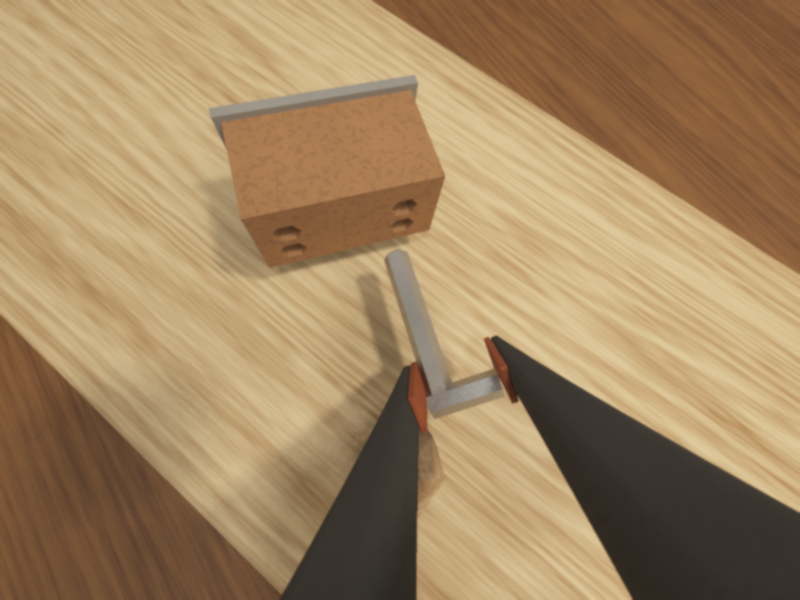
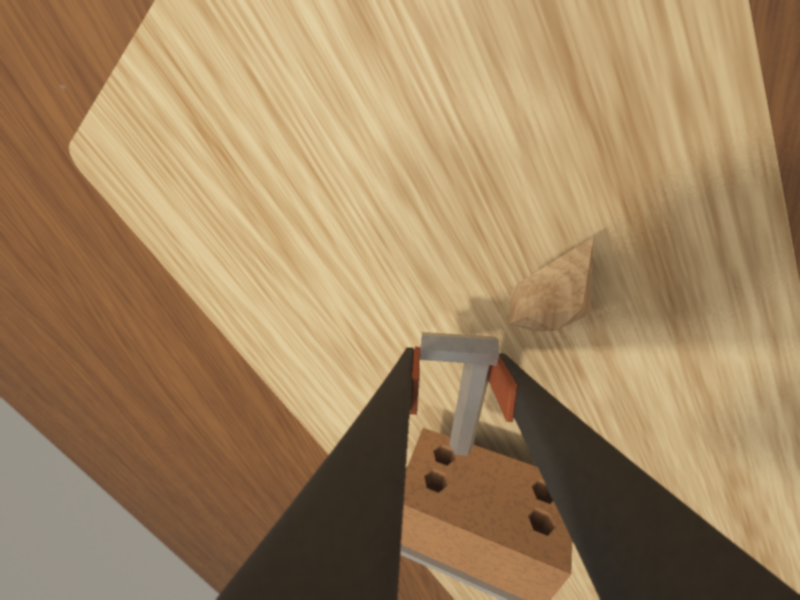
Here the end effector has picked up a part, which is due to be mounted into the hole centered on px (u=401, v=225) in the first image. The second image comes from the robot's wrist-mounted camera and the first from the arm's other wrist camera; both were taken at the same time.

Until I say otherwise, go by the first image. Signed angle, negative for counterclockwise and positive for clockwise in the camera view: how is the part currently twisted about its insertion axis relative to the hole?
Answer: -17°
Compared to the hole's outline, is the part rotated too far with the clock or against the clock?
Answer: against
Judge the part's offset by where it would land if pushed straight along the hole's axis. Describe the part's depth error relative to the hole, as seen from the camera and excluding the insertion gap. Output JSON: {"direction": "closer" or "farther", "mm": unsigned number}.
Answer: {"direction": "closer", "mm": 3}
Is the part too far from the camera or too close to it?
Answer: Too close to the camera, by 3 mm.
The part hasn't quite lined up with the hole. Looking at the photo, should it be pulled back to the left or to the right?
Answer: It should be pulled back to the right.
